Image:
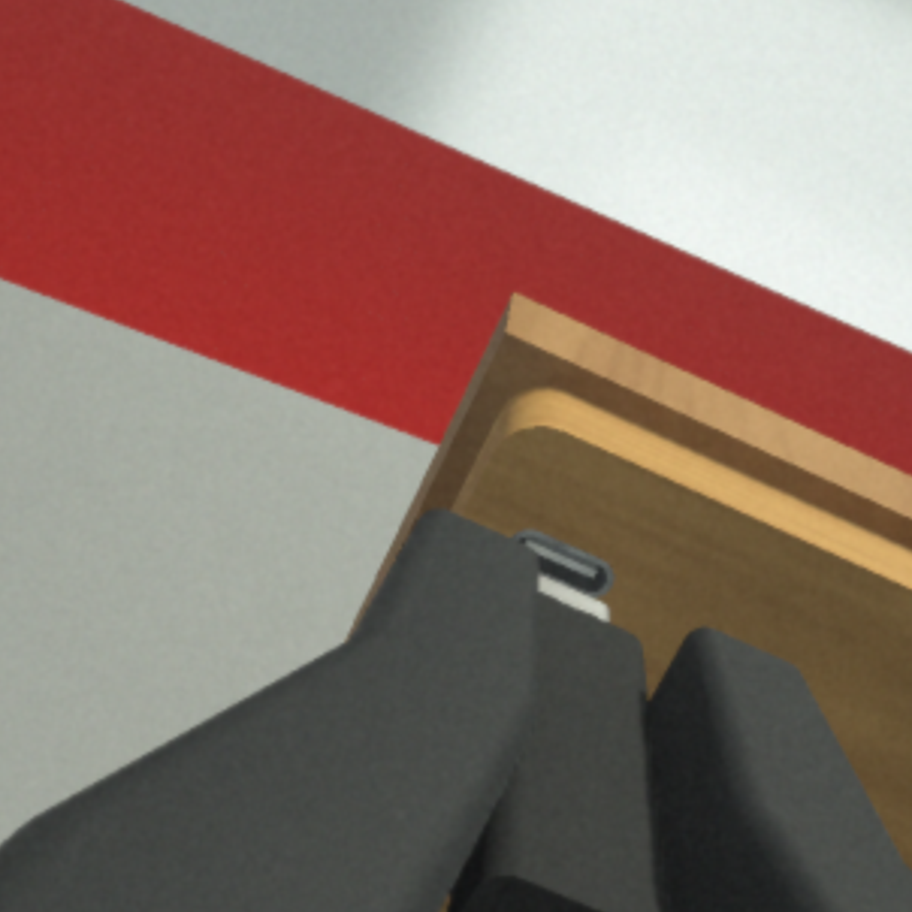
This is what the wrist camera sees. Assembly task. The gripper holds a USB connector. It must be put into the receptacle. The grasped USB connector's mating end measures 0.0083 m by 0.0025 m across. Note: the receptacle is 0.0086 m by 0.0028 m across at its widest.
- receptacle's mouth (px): (560, 564)
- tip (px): (563, 598)
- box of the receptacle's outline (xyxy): [513, 536, 607, 591]
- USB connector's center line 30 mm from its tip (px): (559, 873)
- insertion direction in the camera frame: [0.05, -0.30, 0.95]
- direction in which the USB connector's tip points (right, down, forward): [0.05, -0.30, 0.95]
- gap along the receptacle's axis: 4.1 mm
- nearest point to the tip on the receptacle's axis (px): (560, 588)
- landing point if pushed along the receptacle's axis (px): (563, 573)

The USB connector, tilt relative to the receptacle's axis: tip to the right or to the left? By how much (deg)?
0°

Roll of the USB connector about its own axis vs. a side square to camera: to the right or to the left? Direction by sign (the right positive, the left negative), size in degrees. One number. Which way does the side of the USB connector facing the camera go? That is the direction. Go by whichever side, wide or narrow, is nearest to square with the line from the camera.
25

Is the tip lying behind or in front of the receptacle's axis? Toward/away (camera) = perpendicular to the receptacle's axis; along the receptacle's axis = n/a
behind
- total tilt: 0°
